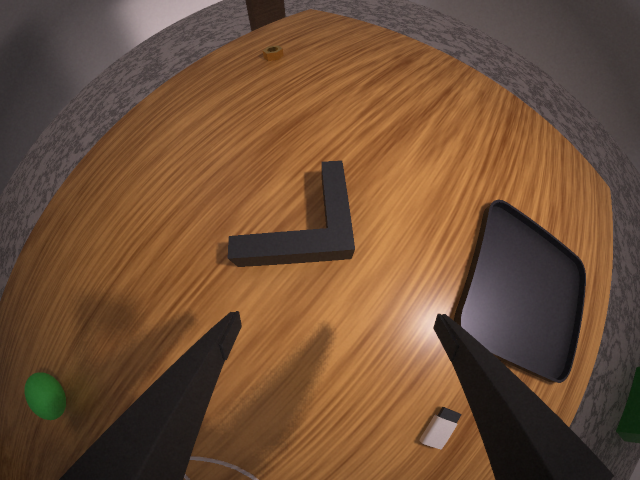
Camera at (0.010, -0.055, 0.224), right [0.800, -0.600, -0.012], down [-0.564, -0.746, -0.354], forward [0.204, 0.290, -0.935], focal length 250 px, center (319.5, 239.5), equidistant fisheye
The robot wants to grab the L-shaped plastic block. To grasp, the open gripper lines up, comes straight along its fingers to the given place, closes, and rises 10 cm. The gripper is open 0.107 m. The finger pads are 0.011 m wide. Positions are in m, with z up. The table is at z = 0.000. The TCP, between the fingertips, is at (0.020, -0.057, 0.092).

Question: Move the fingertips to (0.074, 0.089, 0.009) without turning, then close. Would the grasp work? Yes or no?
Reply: No

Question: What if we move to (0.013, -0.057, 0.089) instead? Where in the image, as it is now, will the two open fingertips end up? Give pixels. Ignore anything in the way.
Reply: (234, 324) and (425, 328)

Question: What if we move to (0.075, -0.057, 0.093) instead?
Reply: (323, 259) and (489, 260)

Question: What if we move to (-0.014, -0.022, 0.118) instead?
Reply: (143, 289) and (357, 305)

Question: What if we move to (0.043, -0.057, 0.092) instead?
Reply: (274, 294) and (460, 294)
